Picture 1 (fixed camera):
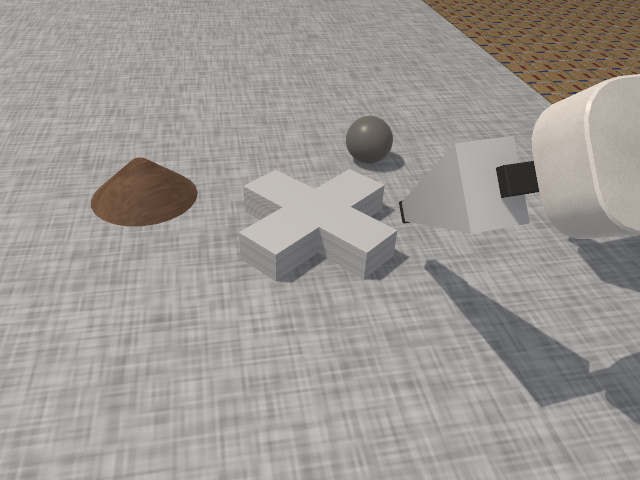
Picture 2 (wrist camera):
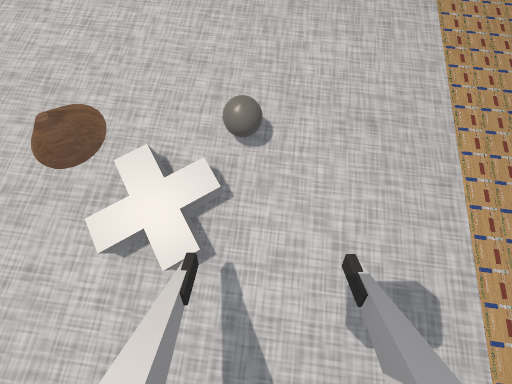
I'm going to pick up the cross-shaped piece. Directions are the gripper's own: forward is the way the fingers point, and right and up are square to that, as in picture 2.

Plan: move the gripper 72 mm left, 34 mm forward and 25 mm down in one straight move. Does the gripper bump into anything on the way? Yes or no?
Yes

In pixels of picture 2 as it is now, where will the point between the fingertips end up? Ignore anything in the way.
(180, 244)
